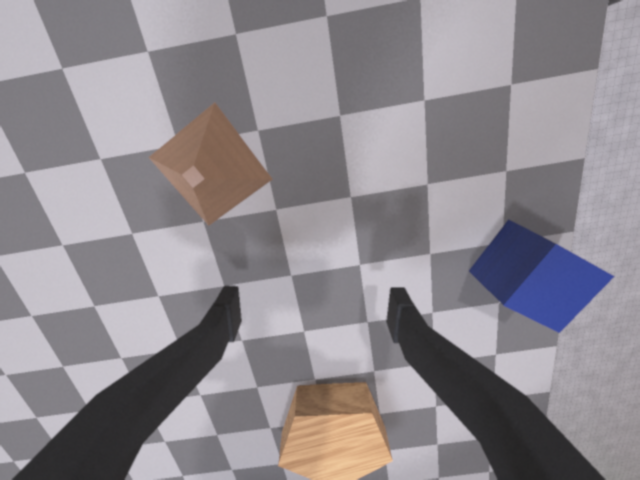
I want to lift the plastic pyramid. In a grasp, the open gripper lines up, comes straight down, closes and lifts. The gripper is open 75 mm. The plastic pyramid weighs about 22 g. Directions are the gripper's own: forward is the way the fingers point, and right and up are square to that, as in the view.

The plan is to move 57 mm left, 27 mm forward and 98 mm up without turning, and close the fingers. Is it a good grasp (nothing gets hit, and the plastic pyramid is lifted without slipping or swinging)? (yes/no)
no

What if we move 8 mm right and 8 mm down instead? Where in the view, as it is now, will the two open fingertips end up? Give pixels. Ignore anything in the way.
(257, 317) and (401, 318)

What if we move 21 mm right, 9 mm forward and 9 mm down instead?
(283, 310) and (420, 311)

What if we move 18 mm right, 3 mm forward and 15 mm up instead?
(276, 274) and (424, 275)

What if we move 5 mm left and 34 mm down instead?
(237, 356) and (373, 357)

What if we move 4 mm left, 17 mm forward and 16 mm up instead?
(237, 260) and (376, 262)

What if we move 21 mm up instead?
(237, 267) and (391, 269)

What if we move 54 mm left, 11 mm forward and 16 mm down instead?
(150, 316) and (284, 316)
